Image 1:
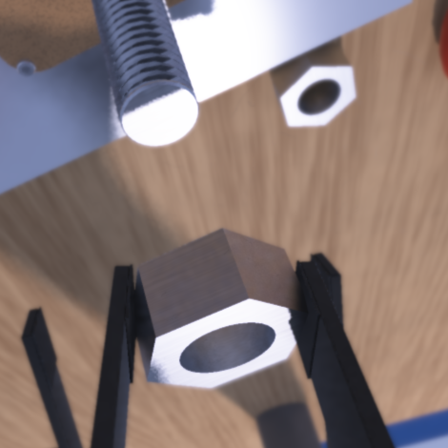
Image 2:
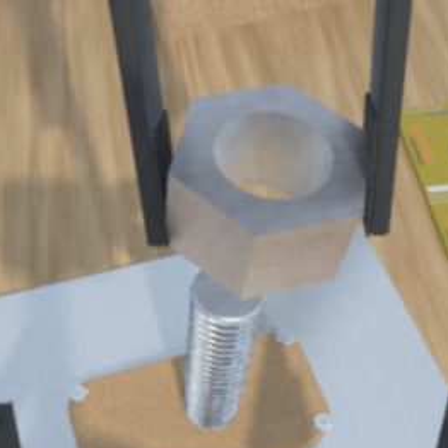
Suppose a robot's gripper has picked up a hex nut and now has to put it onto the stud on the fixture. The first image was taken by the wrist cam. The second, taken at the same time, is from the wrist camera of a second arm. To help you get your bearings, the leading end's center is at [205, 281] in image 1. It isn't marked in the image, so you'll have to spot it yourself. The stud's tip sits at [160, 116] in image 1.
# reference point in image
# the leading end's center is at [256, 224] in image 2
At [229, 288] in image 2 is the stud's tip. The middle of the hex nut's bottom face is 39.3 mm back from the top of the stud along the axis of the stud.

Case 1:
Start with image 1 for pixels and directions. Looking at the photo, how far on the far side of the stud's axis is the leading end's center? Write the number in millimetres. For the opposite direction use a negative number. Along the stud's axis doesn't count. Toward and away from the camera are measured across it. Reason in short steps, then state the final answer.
Image 1: leading end at [205, 281], stud at [160, 116]
Image 2: leading end at [256, 224], stud at [229, 288]
Let g be the gap along the axis, d the offset away from image 1's camera, and s the offset to the right in image 1
s ≈ -0.3 mm
In image 1 it looks 36.3 mm out along the axis: 0.68 g + 0.74 d = 36.3
In image 2 it looks 12.7 mm out along the axis: 0.59 g - 0.78 d + 0.22 s = 12.7
Solving: g = 39.0 mm, d = 13.2 mm
=> 13.2
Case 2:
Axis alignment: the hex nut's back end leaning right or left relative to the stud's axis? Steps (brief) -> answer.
Leading end at [205, 281]
10 mm back along its center line: [218, 320]
If it were straight, that would be at [216, 321]
The difference has a component of 1.8 px right
At about 4.76 px/mm, that's 1.8 / 4.76 = 0.4 mm
Its back end leans asin(0.4 / 10) = 2° that way, so its leading end points left
=> right
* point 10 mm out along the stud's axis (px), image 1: [168, 146]
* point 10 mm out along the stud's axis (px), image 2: [233, 264]
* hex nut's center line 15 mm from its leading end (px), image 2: [271, 163]
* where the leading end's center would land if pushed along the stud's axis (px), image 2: [235, 332]
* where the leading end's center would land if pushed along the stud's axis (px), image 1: [169, 154]
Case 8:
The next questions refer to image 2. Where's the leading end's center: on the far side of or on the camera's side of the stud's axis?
camera's side
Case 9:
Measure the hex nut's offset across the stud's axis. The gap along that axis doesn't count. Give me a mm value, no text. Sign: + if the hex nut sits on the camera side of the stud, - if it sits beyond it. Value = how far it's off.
12.7
